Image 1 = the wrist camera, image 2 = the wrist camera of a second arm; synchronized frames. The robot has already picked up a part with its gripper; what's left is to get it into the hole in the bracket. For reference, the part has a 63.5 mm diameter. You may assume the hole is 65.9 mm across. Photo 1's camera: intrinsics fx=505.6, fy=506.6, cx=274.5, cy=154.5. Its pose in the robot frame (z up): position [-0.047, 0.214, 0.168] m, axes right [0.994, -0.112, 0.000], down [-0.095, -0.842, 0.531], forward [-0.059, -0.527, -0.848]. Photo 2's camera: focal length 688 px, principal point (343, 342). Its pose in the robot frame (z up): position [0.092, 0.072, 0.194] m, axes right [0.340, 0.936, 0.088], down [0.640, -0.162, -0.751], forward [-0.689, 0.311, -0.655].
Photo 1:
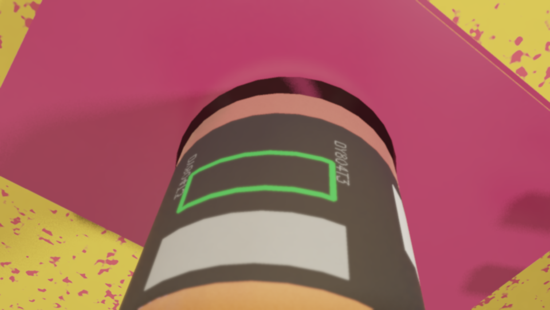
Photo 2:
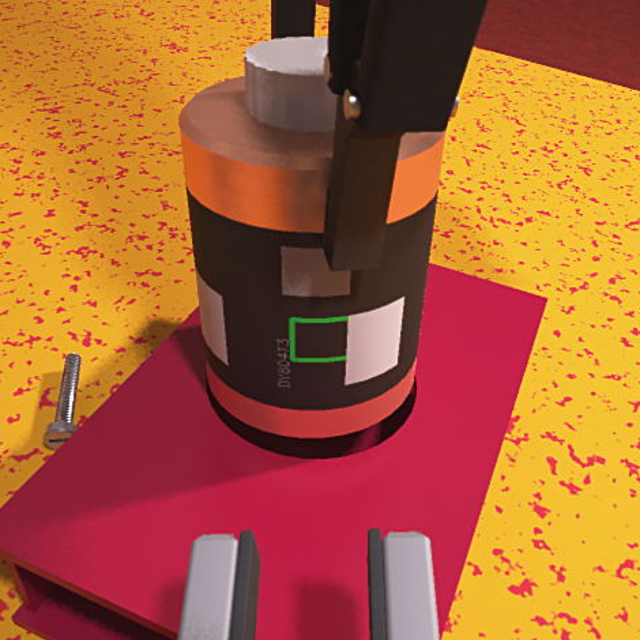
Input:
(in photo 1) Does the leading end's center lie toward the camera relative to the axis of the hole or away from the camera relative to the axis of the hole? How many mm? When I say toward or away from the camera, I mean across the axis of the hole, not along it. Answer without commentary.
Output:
Away, 0.6 mm
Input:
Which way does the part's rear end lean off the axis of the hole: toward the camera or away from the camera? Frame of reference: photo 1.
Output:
Away
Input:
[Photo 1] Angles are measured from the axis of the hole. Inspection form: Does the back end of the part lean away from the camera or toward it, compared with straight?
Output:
The back end leans 2° away from the camera.
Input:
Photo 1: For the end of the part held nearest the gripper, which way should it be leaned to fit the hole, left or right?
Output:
right
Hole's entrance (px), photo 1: (285, 179)
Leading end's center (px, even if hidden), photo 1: (285, 187)
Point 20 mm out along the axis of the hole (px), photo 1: (287, 222)
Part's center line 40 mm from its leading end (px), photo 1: (276, 294)
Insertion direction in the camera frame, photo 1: [0.00, -0.53, 0.85]
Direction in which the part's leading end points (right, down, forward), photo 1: [0.07, -0.56, 0.83]
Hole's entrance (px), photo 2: (312, 376)
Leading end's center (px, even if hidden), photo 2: (311, 368)
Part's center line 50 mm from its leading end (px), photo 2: (312, 224)
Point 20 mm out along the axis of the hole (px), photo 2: (316, 327)
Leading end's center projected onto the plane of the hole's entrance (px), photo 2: (310, 376)
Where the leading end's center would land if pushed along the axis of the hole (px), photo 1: (285, 180)
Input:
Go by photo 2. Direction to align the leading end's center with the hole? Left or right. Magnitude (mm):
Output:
Right, 0.6 mm
